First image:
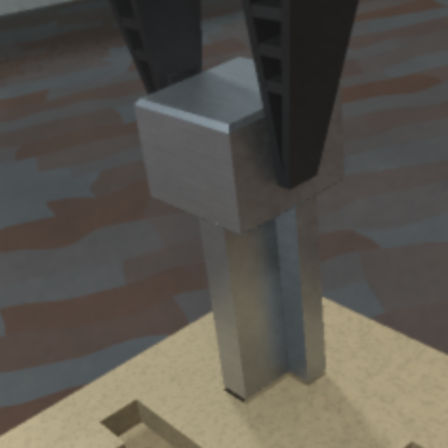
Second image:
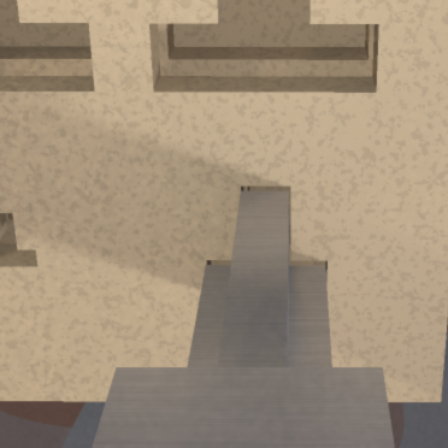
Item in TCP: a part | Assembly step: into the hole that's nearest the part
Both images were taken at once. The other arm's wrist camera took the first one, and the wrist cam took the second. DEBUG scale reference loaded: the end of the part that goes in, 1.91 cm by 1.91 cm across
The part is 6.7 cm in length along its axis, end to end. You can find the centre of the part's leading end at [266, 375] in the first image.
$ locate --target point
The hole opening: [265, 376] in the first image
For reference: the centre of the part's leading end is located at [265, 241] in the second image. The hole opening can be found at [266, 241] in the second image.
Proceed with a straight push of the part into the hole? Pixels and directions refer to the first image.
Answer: Yes. It's lined up and straight, so push it straight in.
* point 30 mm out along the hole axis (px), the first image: [253, 264]
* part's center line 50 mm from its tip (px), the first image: [244, 175]
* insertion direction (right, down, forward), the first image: [0.16, 0.80, 0.58]
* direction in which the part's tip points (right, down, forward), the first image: [0.16, 0.80, 0.57]
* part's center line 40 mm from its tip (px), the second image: [254, 420]
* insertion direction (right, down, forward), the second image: [0.00, -0.36, 0.93]
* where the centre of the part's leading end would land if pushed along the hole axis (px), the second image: [265, 240]
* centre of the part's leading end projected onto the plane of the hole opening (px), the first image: [266, 376]
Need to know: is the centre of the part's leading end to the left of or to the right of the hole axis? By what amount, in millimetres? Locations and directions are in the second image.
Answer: left, 0.2 mm
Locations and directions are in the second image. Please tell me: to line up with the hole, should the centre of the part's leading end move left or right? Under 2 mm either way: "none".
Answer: none
